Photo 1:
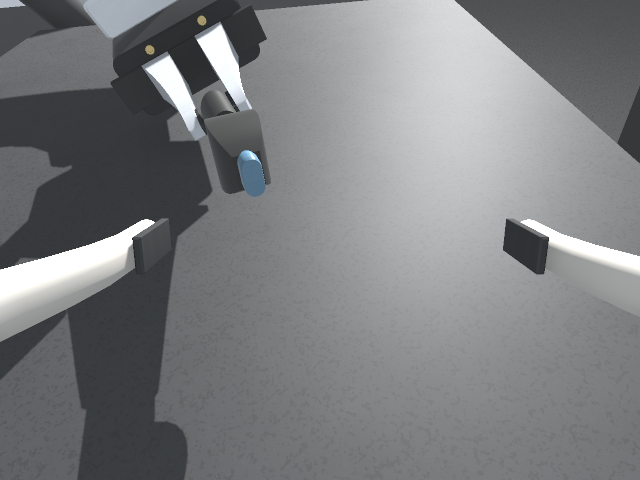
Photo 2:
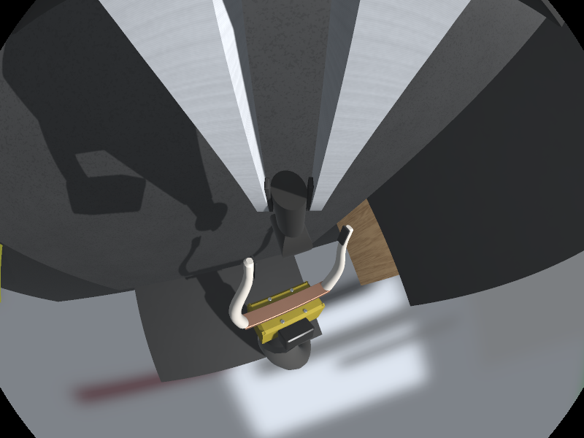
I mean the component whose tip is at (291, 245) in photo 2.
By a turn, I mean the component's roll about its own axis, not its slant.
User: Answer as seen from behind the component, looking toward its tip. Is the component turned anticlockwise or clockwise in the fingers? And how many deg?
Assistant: anticlockwise, 18 degrees
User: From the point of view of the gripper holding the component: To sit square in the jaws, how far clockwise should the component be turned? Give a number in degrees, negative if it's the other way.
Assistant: 18
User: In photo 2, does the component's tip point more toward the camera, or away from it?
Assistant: away
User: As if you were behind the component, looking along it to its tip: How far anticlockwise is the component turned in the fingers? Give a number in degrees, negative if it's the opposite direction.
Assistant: 18
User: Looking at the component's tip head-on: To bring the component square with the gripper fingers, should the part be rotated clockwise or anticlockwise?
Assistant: anticlockwise
